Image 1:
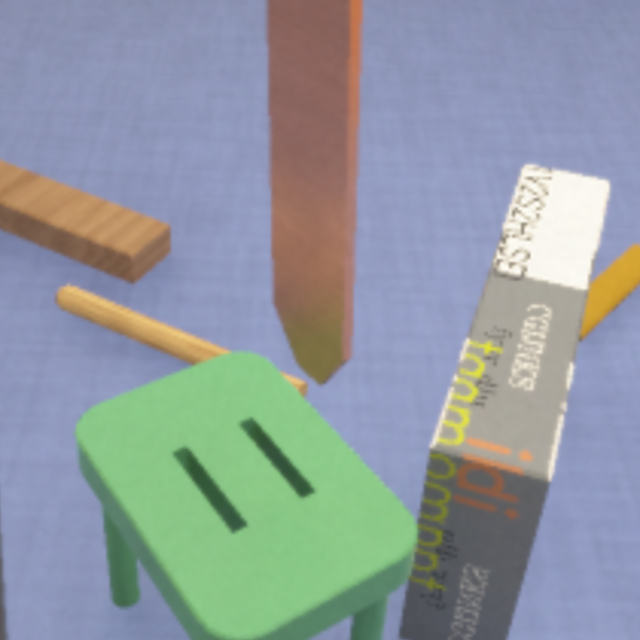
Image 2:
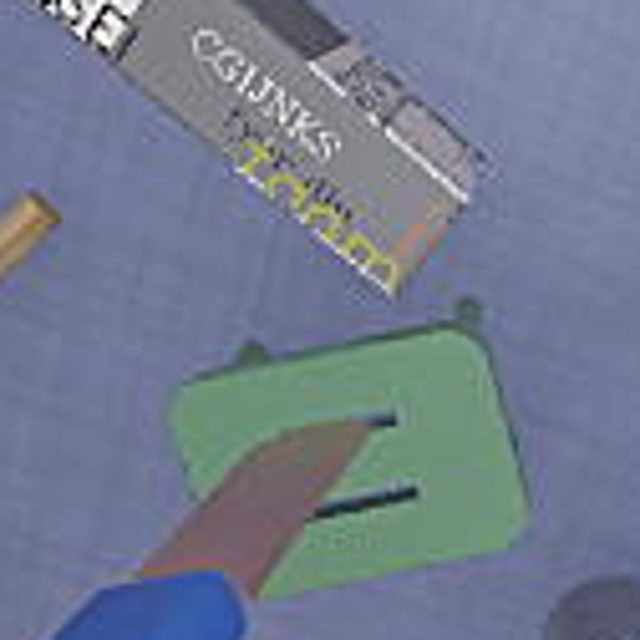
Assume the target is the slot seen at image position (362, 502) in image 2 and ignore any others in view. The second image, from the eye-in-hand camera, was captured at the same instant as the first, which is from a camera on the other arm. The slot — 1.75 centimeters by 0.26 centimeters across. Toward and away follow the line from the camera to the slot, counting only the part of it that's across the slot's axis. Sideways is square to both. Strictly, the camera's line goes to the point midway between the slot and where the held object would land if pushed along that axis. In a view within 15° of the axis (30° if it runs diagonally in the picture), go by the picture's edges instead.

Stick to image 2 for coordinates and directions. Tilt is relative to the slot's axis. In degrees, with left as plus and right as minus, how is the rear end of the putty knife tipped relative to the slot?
+4°

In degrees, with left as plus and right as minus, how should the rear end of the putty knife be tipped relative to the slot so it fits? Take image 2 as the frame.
-4°

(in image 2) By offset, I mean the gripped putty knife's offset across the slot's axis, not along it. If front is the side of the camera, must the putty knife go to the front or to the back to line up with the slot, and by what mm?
To the back, 13 mm.

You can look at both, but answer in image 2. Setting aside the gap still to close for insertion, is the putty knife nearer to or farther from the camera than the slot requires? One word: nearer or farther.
nearer

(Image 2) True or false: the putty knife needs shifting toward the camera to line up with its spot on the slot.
False

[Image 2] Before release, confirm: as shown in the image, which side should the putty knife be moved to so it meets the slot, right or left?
Right

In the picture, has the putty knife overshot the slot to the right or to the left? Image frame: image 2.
It has overshot to the left.

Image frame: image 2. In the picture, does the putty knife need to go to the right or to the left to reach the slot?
It needs to go to the right.

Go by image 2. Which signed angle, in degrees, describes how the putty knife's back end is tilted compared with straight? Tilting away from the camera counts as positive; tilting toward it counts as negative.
+3°

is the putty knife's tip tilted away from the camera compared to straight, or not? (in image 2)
no
